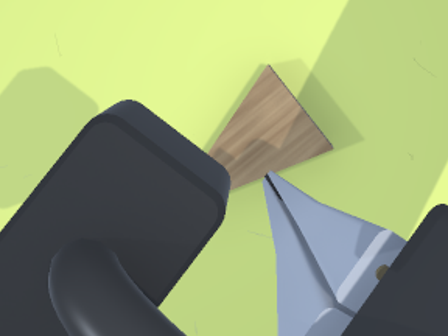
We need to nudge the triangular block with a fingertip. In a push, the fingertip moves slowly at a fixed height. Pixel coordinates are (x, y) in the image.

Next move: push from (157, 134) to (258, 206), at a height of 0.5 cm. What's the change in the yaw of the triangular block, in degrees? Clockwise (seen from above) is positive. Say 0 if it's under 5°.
-53

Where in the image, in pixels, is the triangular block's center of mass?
(257, 140)

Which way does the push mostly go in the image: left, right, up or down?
right
